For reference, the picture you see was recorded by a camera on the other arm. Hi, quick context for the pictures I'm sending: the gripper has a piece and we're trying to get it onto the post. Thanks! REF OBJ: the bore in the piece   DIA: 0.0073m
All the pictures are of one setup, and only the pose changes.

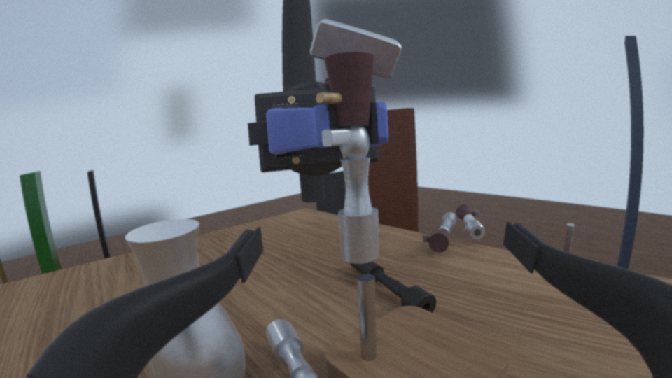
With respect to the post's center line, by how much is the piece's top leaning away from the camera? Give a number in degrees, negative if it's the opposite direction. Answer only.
0

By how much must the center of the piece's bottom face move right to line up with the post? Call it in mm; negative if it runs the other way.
1.7
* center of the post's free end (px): (365,277)

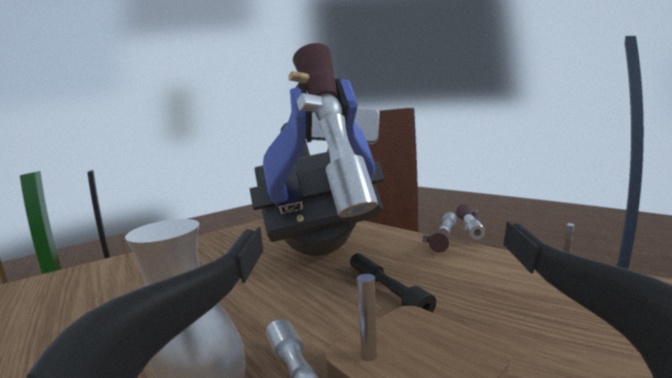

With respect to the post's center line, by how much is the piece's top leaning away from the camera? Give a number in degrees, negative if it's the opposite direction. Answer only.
29

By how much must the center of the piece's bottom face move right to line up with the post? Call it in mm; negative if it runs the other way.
1.5
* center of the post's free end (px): (365,277)

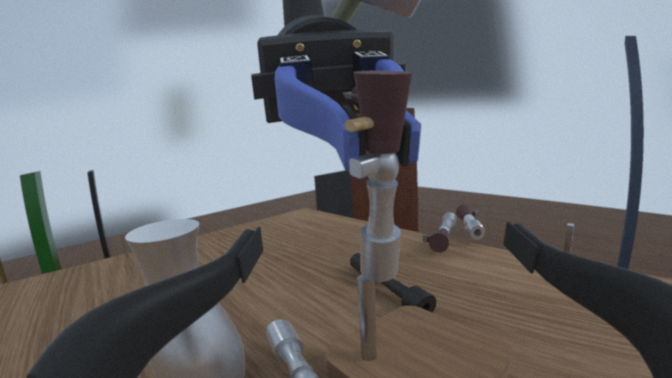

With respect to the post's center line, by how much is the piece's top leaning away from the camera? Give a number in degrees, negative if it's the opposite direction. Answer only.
-13

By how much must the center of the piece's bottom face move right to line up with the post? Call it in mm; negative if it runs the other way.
-5.4
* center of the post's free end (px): (365,277)
